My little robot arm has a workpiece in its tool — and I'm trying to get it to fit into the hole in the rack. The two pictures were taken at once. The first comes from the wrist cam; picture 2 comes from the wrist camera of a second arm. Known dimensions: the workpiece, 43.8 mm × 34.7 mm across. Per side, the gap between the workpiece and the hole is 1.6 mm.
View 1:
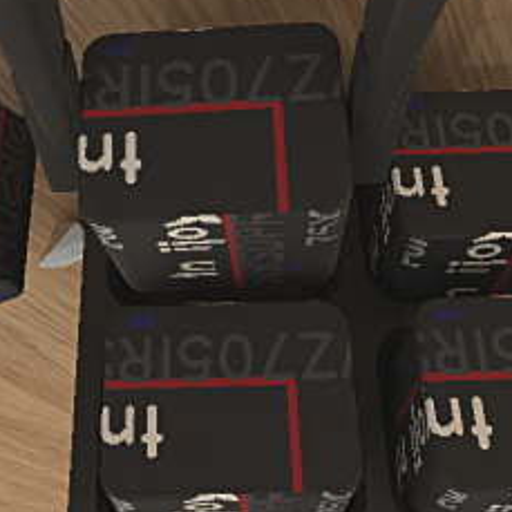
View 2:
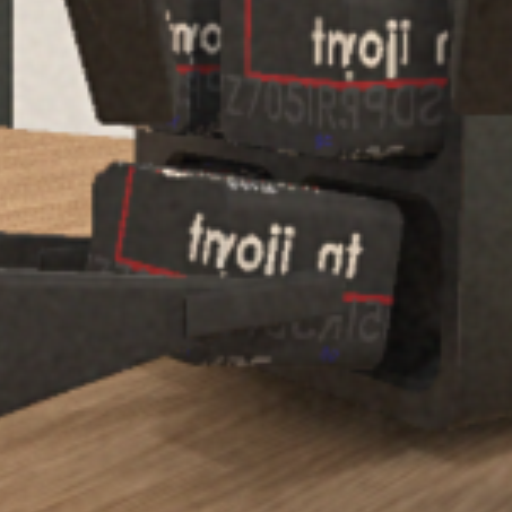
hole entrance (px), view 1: [223, 221]
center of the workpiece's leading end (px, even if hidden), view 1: [227, 209]
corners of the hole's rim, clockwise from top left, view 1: [120, 151], [321, 146], [336, 297], [114, 303]
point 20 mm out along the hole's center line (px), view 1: [222, 174]
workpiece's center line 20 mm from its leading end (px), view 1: [221, 175]
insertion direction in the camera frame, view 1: [0.02, 0.51, 0.86]
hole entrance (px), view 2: [361, 279]
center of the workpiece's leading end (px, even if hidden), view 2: [324, 272]
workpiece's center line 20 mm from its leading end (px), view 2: [252, 266]
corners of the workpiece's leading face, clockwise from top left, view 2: [273, 183], [405, 208], [381, 370], [250, 330]
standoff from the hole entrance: 9.8 mm
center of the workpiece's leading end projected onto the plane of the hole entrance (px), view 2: [359, 267]
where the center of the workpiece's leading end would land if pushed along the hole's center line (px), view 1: [227, 230]

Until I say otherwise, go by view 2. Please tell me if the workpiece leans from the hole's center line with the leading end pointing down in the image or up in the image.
down

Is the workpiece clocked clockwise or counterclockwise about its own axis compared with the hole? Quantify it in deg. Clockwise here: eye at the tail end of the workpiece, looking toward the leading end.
0°

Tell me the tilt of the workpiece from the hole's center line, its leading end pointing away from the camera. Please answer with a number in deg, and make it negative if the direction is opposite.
+6

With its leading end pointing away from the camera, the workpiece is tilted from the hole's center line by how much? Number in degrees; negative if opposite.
+6

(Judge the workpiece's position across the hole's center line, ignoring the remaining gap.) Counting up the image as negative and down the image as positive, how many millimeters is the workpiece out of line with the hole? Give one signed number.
-2.6 mm

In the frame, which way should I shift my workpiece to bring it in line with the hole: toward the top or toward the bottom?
bottom

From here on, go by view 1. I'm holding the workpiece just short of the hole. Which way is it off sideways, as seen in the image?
Right.

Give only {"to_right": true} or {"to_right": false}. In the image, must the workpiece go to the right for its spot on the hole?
{"to_right": false}
